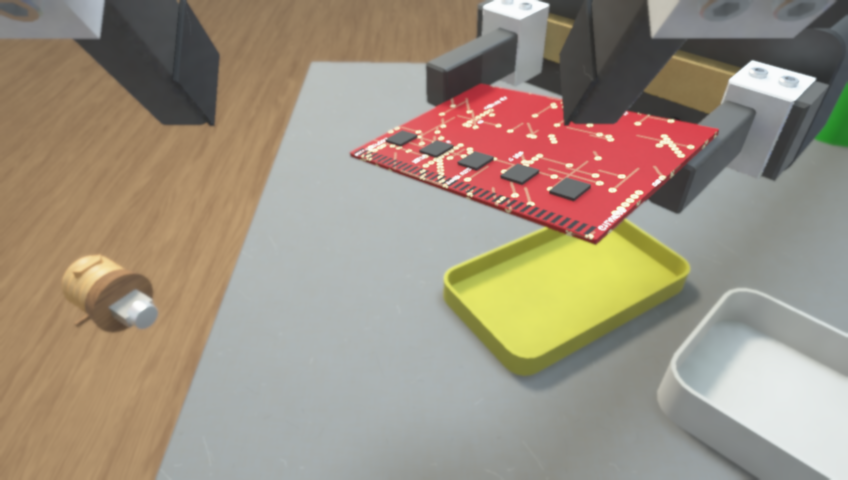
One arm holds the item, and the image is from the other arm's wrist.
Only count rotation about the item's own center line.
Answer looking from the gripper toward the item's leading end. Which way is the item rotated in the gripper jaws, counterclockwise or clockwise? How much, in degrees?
10 degrees clockwise
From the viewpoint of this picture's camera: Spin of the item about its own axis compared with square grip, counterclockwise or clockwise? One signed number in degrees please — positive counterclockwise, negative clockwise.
+10
